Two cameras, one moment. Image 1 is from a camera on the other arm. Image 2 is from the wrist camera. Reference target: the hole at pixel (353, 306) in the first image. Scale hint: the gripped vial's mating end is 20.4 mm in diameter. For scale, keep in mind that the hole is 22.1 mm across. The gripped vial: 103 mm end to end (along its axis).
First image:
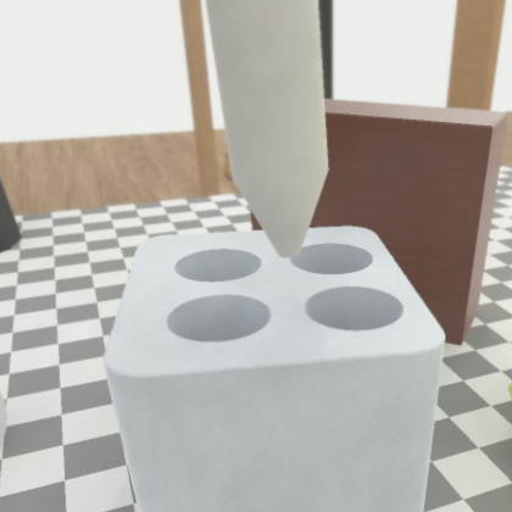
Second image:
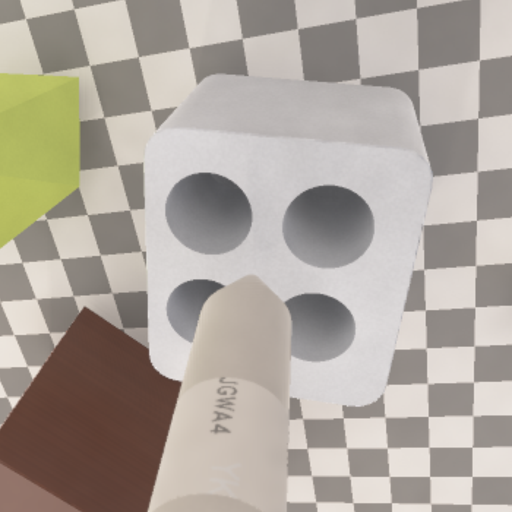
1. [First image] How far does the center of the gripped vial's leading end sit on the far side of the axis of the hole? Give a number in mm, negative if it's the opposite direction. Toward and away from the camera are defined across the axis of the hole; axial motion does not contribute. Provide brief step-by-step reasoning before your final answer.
The first image: tip at (289,253), hole at (353,306)
The second image: tip at (251,283), hole at (208,215)
Let g be the gap along the axis, d the offset away from the first image's camera, and s the offset to the right in the first image
s ≈ -14.6 mm
In the first image it looks 11.9 mm out along the axis: 0.9 g + 0.44 d + 0.03 s = 11.9
In the second image it looks 10.3 mm out along the axis: 0.45 g + 0.87 d + 0.21 s = 10.3
Solving: g = 8.3 mm, d = 11.1 mm
Answer: 11.1
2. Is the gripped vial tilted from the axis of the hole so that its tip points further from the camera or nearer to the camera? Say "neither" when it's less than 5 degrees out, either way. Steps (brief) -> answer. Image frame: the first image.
If it were straight, the gripped vial would be seen about 69° from end-on
It's seen about 68° from end-on
Its rear end leans 69 - 68 = 1° nearer to the camera, so its tip points further from the camera
Answer: neither
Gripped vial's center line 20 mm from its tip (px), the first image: (279,164)
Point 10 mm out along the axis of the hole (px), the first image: (355,264)
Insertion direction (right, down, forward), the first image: [-0.01, 0.85, 0.53]
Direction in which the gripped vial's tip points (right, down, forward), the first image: [0.05, 0.83, 0.56]
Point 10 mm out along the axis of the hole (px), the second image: (199,232)
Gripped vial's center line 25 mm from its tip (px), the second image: (242,341)
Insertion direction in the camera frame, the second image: [0.18, -0.53, 0.83]
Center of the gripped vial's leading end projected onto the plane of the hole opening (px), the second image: (255,267)
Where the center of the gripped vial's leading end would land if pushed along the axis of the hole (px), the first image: (290,286)
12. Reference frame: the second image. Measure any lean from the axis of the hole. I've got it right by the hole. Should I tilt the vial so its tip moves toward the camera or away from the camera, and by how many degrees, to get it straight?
Tip toward the camera, 2°
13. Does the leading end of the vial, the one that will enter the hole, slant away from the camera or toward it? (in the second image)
away
